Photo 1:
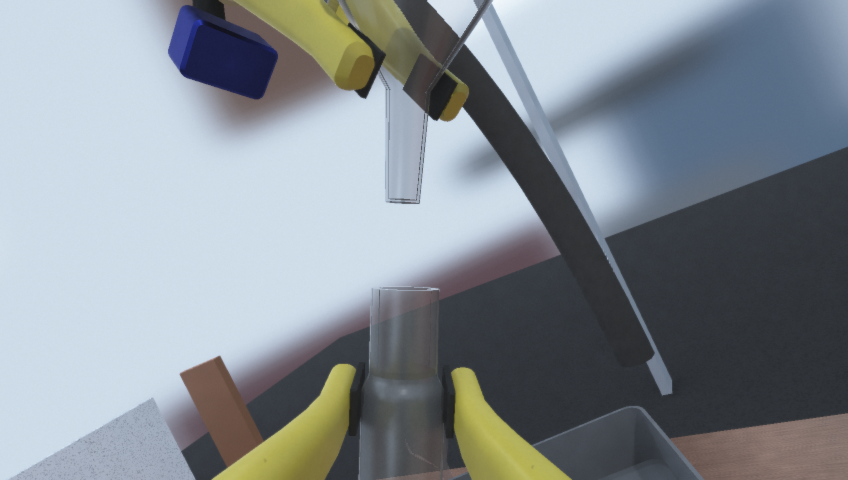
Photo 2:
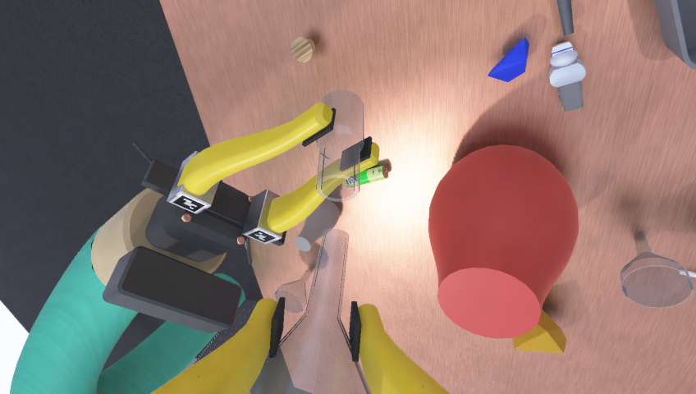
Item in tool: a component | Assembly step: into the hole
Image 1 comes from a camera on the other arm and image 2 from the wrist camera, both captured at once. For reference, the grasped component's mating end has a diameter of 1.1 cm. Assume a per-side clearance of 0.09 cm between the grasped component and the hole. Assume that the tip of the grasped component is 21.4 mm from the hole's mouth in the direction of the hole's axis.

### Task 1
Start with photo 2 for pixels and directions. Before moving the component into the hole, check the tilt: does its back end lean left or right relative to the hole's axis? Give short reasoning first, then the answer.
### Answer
Tip at (336, 234)
30 mm back along its center line: (321, 325)
If it were straight, that would be at (332, 322)
The difference has a component of 10.9 px left
At about 3.37 px/mm, that's 10.9 / 3.37 = 3.2 mm
Its back end leans asin(3.2 / 30) = 6° that way, so its tip points right
=> left
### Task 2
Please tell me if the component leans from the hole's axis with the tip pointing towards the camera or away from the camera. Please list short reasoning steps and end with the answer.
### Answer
Tip at (336, 234)
30 mm back along its center line: (321, 325)
If it were straight, that would be at (332, 322)
The difference has a component of 5.4 px away from the camera
At about 1.12 px/mm, that's 5.4 / 1.12 = 4.8 mm
Its back end leans asin(4.8 / 30) = 9° that way, so its tip points towards the camera
=> towards
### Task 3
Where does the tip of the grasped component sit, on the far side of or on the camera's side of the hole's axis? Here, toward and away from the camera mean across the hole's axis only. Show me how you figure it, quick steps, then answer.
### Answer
Photo 2: tip at (336, 234), hole at (337, 188)
Photo 1: tip at (402, 202), hole at (405, 288)
Let g be the gap along the axis, d the offset away from photo 2's camera, and s the offset to the right in photo 2
s ≈ 0.3 mm
In photo 2 it looks 15.4 mm out along the axis: 0.78 g + 0.62 d = 15.4
In photo 1 it looks 21.4 mm out along the axis: 1.0 g - 0.04 d + 0.04 s = 21.4
Solving: g = 21.3 mm, d = -2.0 mm
=> camera's side
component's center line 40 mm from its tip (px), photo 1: (410, 35)
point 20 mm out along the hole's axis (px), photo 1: (407, 207)
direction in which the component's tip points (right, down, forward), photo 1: [-0.06, 0.99, 0.14]
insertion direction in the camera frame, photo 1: [-0.02, 1.00, -0.05]
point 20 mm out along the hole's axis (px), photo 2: (335, 233)
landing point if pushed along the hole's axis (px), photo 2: (338, 185)
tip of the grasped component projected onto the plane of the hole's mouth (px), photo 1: (400, 287)
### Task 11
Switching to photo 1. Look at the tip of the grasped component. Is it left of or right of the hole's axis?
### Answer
left
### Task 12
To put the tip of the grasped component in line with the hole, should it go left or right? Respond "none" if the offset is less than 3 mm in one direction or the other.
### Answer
none
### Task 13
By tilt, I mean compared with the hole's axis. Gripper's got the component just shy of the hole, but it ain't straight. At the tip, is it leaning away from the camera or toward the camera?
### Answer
Away
